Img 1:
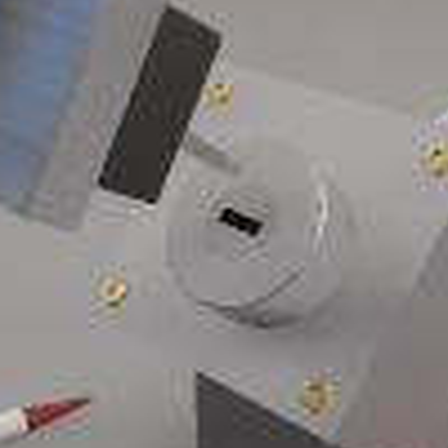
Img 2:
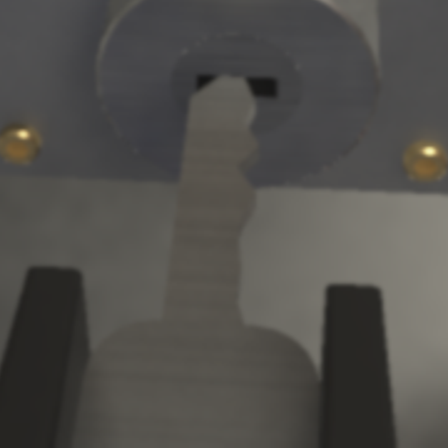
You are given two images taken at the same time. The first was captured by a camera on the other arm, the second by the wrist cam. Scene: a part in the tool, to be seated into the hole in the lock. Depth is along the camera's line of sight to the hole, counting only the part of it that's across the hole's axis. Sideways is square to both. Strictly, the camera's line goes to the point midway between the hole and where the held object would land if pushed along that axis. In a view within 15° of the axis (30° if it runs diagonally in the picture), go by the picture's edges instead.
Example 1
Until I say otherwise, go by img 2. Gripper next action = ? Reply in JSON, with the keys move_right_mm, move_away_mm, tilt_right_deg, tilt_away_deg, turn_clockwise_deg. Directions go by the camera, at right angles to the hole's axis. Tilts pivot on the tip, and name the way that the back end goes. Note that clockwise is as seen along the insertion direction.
{"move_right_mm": 0.5, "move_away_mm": 6.0, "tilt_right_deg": 0, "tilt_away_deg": -2, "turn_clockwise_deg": -1}
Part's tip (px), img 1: (237, 173)
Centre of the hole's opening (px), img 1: (240, 222)
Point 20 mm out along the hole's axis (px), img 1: (172, 175)
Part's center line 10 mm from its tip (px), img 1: (202, 150)
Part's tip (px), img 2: (232, 83)
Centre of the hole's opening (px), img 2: (236, 86)
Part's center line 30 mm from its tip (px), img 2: (205, 351)
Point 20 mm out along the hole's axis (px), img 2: (222, 236)
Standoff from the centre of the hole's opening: 7 mm
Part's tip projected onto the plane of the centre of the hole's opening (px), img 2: (236, 39)
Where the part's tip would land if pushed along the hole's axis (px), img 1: (258, 188)
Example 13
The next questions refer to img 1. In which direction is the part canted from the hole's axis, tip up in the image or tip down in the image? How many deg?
Up, 2.4°
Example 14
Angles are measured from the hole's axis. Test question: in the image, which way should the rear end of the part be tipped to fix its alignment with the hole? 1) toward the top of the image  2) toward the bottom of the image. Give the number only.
1
